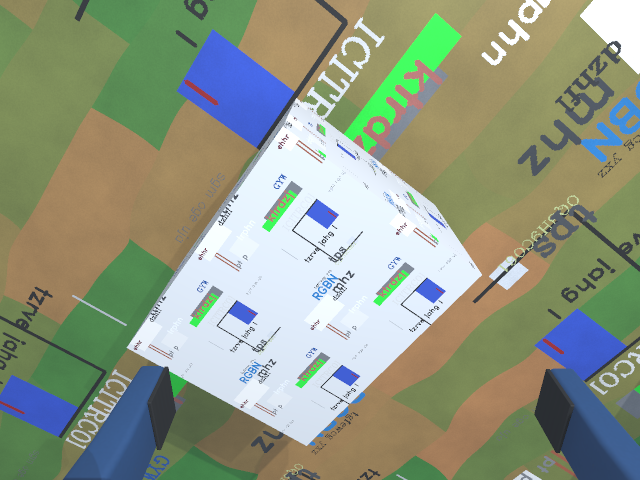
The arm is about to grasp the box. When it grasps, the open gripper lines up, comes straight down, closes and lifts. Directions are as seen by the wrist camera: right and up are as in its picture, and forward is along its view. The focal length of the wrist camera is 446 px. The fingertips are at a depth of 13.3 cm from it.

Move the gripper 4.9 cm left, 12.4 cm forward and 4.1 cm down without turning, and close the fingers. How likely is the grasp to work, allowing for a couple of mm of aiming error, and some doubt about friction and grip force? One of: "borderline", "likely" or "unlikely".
unlikely

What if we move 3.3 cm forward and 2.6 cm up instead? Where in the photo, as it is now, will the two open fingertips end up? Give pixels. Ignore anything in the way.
(201, 290) and (496, 292)

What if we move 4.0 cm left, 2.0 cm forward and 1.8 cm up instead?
(74, 317) and (392, 319)

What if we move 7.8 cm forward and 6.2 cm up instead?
(227, 202) and (458, 203)

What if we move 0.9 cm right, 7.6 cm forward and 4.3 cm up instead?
(244, 242) and (478, 243)

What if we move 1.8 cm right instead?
(233, 389) and (600, 391)

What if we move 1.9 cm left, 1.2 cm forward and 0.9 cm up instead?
(126, 349) and (463, 351)

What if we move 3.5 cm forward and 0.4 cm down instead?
(203, 368) and (493, 370)
